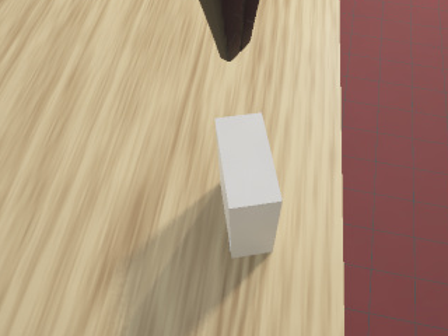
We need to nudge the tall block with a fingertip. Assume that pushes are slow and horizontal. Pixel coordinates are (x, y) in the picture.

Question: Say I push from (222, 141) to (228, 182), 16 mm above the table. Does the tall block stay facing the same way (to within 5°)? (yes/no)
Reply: no
